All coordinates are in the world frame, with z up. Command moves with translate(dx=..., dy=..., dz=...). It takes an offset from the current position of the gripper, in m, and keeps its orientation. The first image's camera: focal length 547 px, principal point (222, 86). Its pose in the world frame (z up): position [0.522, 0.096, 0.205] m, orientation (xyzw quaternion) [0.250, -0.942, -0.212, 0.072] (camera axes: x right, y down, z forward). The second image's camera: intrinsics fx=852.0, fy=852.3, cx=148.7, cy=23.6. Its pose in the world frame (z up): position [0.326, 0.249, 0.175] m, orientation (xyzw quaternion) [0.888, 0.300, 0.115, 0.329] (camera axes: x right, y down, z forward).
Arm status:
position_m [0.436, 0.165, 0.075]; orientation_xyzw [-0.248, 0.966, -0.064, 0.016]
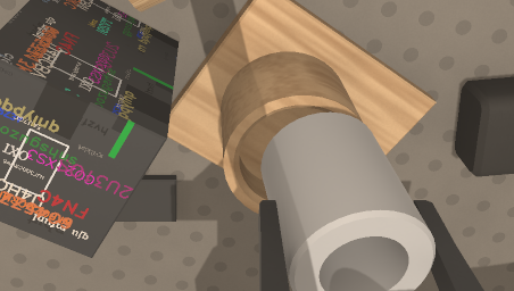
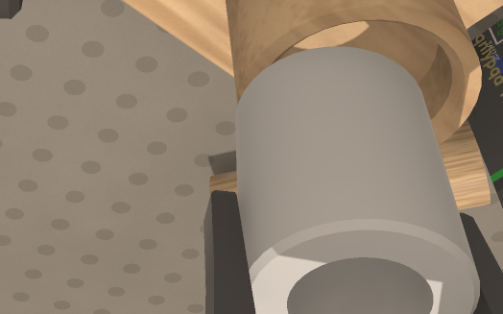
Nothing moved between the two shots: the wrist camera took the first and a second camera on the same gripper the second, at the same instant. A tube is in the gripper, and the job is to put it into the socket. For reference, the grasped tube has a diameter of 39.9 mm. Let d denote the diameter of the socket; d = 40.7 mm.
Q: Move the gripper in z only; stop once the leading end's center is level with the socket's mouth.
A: translate(dx=0.000, dy=0.000, dz=-0.005)
